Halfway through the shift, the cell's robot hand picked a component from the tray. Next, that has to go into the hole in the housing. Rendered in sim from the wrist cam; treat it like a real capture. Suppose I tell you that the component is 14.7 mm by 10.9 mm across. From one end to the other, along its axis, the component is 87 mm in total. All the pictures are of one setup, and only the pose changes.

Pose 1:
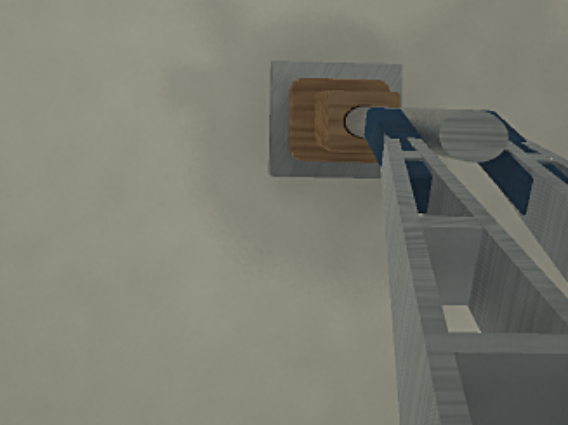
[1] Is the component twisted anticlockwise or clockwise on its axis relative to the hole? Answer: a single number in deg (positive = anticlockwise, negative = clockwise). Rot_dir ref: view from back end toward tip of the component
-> 0.0
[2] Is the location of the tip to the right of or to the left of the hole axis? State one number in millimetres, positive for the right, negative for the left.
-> 0.0
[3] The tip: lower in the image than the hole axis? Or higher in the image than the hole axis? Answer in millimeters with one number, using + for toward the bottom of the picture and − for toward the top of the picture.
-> 0.0
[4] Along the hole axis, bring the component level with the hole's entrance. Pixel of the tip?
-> (364, 121)

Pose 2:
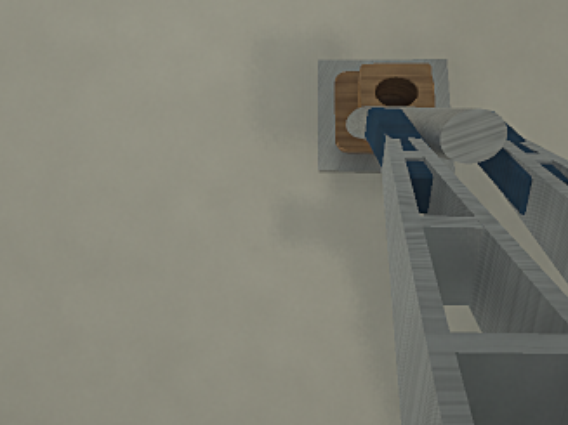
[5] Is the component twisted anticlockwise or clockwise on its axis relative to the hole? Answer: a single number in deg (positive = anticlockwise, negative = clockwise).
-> 19.6
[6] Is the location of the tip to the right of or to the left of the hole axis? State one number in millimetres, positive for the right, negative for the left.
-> -11.9
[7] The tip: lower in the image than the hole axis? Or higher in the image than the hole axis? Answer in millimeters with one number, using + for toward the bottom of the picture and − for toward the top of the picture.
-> 11.6
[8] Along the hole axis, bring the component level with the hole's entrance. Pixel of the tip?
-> (365, 124)

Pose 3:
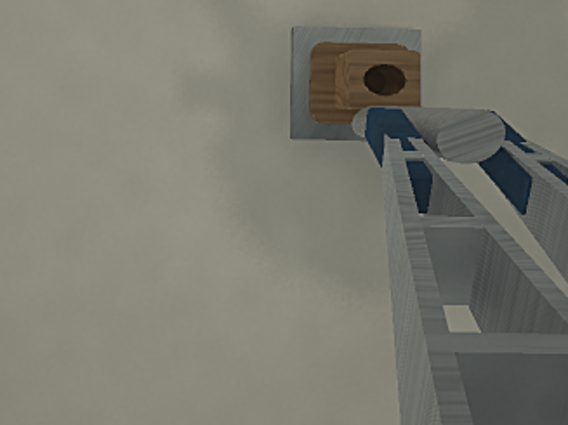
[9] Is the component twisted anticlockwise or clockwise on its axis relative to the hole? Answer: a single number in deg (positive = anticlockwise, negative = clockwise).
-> 20.2
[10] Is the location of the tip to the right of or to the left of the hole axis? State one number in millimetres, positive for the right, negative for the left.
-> -6.0
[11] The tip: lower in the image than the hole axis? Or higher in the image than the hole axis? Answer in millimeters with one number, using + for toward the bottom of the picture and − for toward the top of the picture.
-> 14.9
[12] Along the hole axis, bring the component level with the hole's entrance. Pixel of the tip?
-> (369, 121)

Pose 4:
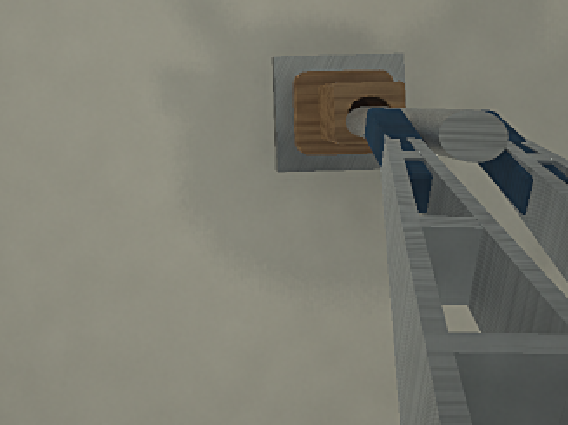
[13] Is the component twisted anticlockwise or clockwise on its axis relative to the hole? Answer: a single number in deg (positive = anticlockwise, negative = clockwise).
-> -2.9
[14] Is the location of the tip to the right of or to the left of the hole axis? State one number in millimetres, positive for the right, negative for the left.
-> -1.7
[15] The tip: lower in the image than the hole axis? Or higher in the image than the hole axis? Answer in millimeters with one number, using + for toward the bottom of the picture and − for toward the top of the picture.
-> 3.3
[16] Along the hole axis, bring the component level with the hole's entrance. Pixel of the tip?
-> (366, 121)

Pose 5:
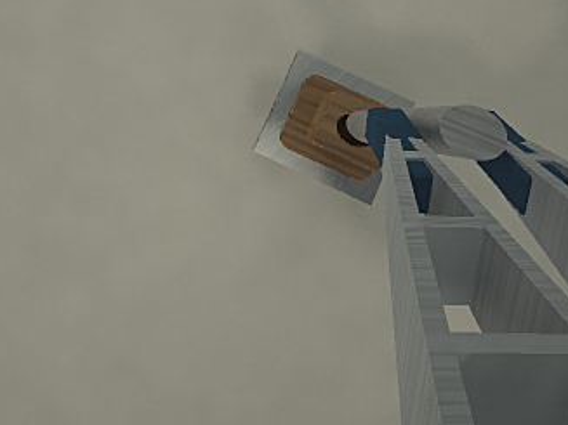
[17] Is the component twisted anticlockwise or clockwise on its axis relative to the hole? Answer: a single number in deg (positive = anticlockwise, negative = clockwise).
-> 3.3
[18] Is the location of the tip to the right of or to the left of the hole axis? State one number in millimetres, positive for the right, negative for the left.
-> 1.6
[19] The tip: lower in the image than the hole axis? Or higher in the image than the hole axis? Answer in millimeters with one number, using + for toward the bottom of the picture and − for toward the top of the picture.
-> -1.5
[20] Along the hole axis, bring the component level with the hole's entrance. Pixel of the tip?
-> (361, 126)

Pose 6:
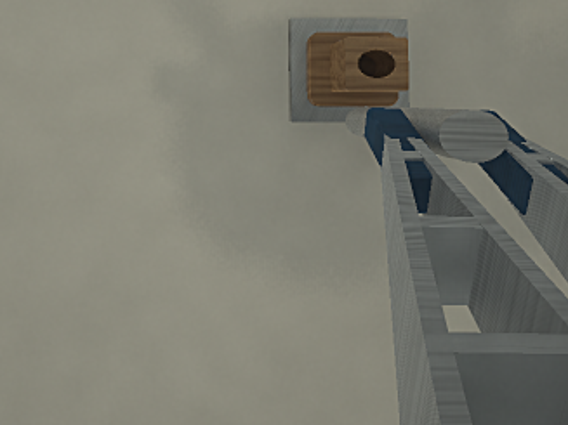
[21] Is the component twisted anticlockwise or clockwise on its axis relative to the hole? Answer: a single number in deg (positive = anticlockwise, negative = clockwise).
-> -1.4
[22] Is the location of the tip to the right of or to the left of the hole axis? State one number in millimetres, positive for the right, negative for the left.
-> -11.7
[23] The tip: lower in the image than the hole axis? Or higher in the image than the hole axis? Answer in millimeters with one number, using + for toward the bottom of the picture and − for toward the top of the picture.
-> 22.2
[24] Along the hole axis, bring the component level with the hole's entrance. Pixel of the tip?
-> (348, 119)
